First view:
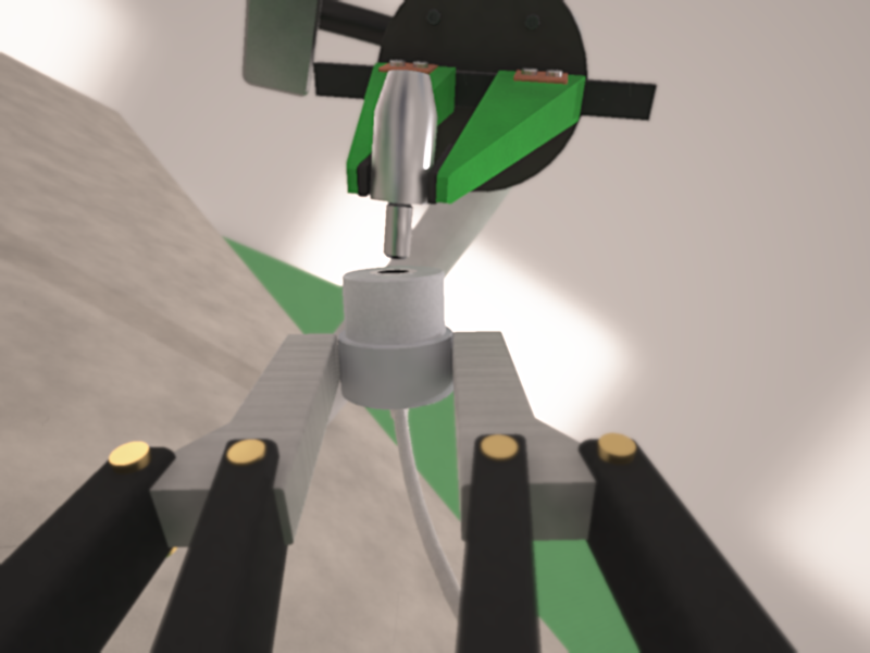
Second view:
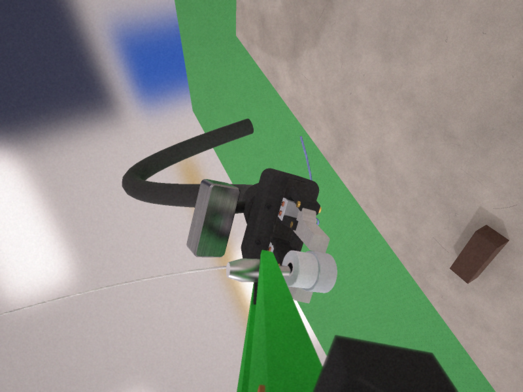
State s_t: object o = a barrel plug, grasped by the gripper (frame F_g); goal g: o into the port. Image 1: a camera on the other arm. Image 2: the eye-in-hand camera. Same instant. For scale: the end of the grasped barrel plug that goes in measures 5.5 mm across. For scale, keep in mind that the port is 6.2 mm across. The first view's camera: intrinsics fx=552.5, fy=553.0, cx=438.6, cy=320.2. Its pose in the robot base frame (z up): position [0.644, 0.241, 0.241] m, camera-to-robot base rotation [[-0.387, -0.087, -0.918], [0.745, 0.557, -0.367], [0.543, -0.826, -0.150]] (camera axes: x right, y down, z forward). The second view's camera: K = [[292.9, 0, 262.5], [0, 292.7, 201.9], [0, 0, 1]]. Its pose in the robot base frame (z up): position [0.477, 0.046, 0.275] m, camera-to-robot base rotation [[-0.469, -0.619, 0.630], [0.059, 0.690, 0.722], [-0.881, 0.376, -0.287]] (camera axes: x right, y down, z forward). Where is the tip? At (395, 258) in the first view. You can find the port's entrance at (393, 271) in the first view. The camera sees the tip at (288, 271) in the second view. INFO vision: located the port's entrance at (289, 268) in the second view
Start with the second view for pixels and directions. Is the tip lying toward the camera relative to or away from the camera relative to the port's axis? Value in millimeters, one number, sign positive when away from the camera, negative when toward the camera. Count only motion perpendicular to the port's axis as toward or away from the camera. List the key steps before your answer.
The second view: tip at (288, 271), port at (289, 268)
The first view: tip at (395, 258), port at (393, 271)
Let g be the gap along the axis, d the offset away from the second view's camera, and s the offset downward in the second view
s ≈ 1.6 mm
In the second view it looks 0.3 mm out along the axis: 0.86 g + 0.51 d = 0.3
In the first view it looks 2.7 mm out along the axis: 0.99 g - 0.13 d + 0.04 s = 2.7
Solving: g = 2.2 mm, d = -3.2 mm
Answer: -3.2
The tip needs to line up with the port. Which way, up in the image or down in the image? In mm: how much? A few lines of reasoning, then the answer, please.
Tip at (288, 271), port at (289, 268)
Gap along the axis ≈ 2.3 mm
Pushed straight in, it lands at (292, 271)
Its miss has a component of 2.9 px down in the image
Scale that way ≈ 1.85 px/mm
Offset = 2.9 / 1.85 = 1.6 mm
Answer: up, 1.6 mm
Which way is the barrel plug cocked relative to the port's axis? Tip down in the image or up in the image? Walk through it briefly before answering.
Tip at (288, 271)
30 mm back along its center line: (235, 270)
If it were straight, that would be at (237, 264)
The difference has a component of 5.9 px down in the image
At about 2.03 px/mm, that's 5.9 / 2.03 = 2.9 mm
Its back end leans asin(2.9 / 30) = 6° that way, so its tip points up in the image
Answer: up
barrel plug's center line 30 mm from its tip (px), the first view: (407, 98)
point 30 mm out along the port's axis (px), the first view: (386, 108)
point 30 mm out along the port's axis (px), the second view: (240, 261)
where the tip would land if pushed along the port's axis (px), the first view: (396, 269)
